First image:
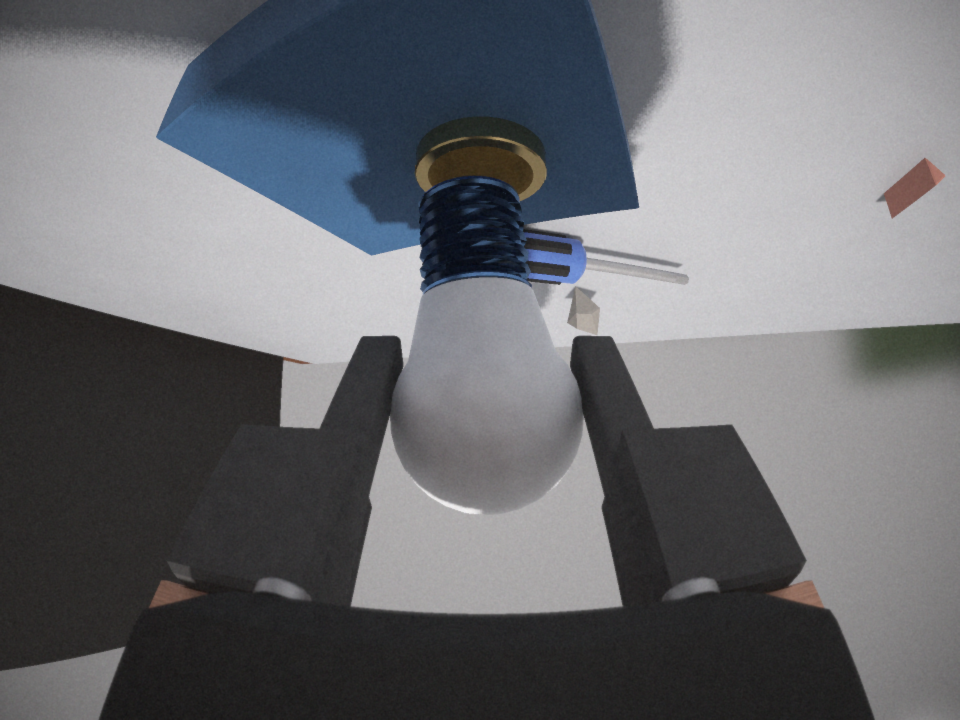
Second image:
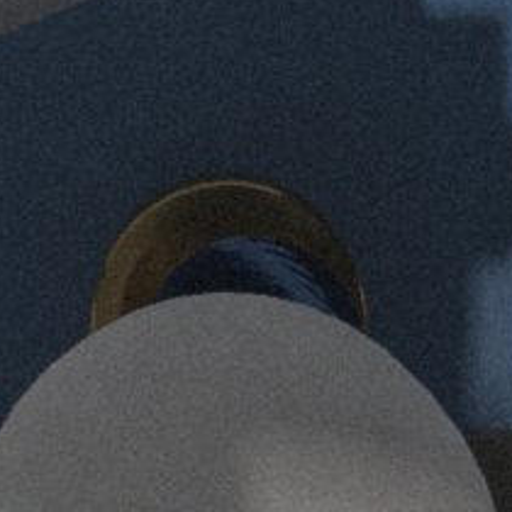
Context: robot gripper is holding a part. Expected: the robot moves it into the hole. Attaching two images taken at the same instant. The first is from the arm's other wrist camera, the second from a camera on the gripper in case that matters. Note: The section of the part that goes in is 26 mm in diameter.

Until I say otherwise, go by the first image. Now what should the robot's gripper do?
Swing the part's back end 5° left, pivoting on its leading end. Shift the part 2.7 mm right. Then guide it straight in.
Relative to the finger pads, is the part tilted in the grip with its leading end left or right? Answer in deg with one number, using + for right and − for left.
-5
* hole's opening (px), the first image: (480, 177)
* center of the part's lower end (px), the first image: (469, 202)
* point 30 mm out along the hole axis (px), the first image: (479, 286)
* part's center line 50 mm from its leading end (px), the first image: (485, 403)
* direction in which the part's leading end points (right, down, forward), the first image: [-0.08, -0.98, 0.19]
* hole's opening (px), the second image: (229, 324)
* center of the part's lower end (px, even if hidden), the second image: (254, 344)
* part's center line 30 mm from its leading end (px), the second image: (243, 458)
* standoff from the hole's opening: 7.4 mm
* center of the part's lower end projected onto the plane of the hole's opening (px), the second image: (251, 324)
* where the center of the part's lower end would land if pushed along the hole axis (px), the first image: (469, 177)
